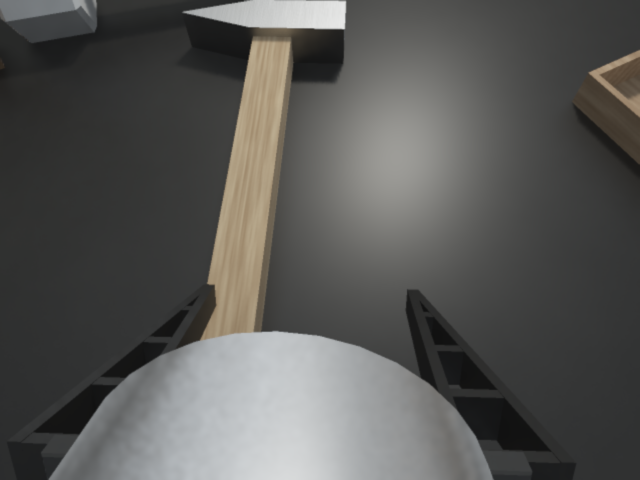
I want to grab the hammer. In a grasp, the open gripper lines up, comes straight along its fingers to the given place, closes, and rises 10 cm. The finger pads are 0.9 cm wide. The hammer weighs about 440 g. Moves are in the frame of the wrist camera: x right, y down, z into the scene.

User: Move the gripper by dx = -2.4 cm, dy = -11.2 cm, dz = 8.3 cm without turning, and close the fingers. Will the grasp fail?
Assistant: Yes.

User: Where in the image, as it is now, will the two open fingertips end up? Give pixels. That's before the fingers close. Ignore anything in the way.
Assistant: [203, 71] and [334, 72]
